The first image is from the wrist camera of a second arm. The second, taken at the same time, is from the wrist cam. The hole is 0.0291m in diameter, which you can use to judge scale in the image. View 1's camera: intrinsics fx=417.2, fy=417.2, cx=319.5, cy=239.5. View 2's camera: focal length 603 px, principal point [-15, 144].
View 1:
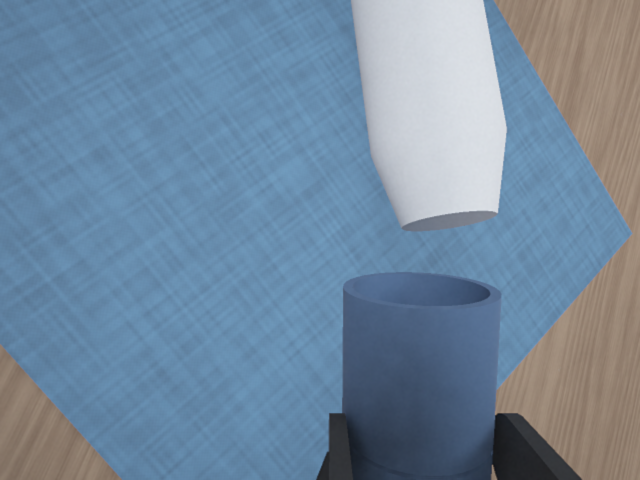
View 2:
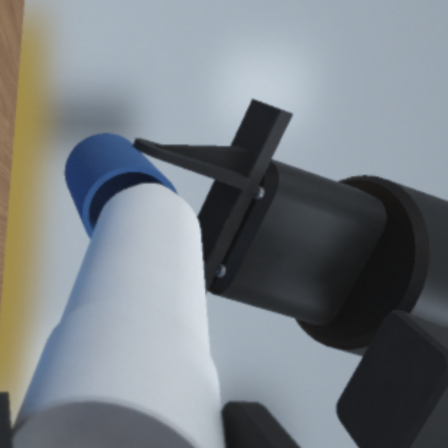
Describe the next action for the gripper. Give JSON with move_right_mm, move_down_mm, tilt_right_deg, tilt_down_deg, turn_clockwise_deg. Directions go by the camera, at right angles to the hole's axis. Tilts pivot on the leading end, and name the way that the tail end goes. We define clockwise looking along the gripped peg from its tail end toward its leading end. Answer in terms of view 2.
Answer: {"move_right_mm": -2.3, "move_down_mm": 5.2, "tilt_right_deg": 17, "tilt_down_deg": 0, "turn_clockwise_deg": 0}
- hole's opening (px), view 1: [419, 287]
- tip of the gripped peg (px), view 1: [448, 221]
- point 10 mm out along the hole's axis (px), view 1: [420, 242]
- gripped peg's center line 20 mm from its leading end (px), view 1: [434, 133]
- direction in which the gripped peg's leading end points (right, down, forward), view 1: [0.10, 0.98, -0.16]
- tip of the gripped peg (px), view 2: [150, 213]
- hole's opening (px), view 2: [131, 213]
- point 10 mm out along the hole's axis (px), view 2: [138, 223]
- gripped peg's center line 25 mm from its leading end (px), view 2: [146, 243]
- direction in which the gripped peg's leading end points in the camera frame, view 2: [0.30, -0.23, 0.93]
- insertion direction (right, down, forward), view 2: [0.01, -0.23, 0.97]
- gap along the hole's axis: 14 mm
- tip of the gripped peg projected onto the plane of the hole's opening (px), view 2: [139, 198]
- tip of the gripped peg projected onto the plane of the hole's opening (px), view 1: [445, 287]
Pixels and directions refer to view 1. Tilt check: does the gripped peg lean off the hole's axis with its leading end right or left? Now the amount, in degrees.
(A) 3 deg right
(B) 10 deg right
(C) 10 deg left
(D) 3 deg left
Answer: B
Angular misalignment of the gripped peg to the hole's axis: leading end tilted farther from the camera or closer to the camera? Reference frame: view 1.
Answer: closer
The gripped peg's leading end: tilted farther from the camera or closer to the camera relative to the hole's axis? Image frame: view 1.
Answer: closer
